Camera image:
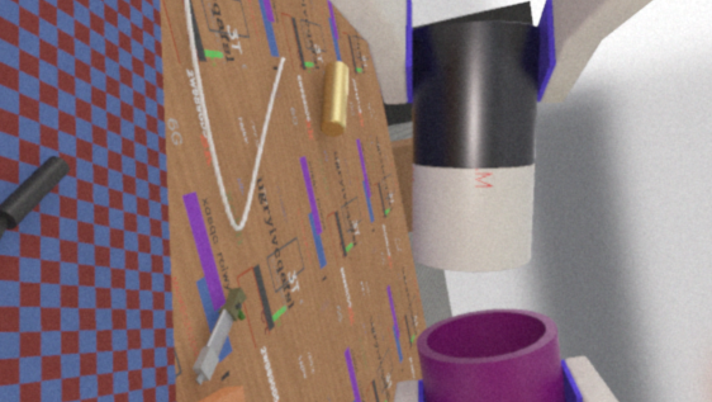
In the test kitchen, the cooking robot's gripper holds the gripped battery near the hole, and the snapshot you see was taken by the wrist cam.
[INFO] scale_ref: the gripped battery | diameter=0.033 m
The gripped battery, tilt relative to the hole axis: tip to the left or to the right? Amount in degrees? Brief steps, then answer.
Tip at [470, 257]
50 mm back along its center line: [474, 73]
If it were straight, that would be at [444, 76]
The difference has a component of 30.5 px to the right
At about 3.81 px/mm, that's 30.5 / 3.81 = 8.0 mm
Its tail end leans asin(8.0 / 50) = 9° that way, so its tip points to the left
So: 9° left

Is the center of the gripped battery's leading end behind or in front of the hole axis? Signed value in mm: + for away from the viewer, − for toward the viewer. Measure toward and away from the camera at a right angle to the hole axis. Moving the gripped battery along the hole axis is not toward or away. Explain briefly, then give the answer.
Tip at [470, 257], hole at [485, 333]
Gap along the axis ≈ 21.9 mm
Pushed straight in, it lands at [481, 329]
Its miss has a component of 4.2 px away from the viewer
Scale that way ≈ 1.27 px/mm
Offset = 4.2 / 1.27 = 3.3 mm
So: 3.3

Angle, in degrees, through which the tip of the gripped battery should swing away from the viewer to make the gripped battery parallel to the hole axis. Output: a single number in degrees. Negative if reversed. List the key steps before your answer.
If it were straight, the gripped battery would be seen about 76° from end-on
It's seen about 76° from end-on
Its tail end leans 76 - 76 = 0°
So: 0
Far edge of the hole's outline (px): [482, 313]
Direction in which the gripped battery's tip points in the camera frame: [0.01, 0.97, 0.22]
